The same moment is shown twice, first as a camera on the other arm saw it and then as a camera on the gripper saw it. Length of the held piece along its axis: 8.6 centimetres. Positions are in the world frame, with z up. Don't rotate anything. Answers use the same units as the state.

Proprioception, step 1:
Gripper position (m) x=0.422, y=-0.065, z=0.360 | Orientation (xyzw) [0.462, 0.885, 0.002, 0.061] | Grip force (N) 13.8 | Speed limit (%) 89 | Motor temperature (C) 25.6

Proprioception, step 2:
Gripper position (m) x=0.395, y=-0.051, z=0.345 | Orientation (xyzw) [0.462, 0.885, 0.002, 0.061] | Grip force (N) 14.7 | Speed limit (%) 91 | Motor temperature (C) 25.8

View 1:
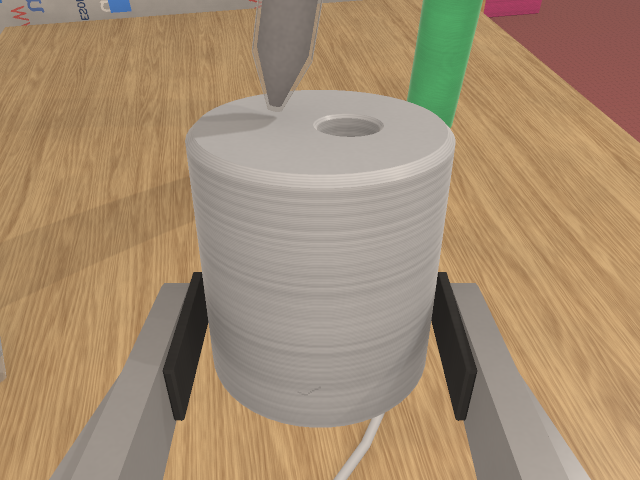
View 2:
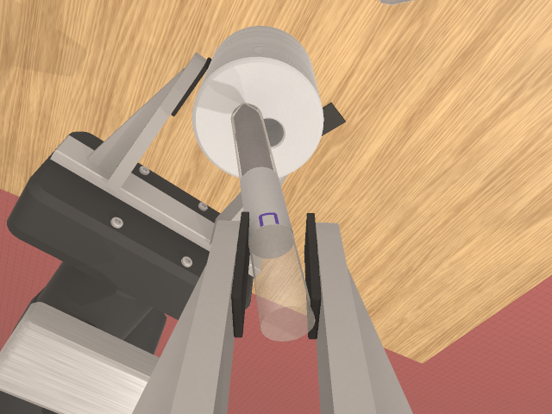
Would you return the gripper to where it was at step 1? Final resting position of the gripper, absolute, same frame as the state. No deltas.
x=0.422, y=-0.065, z=0.360
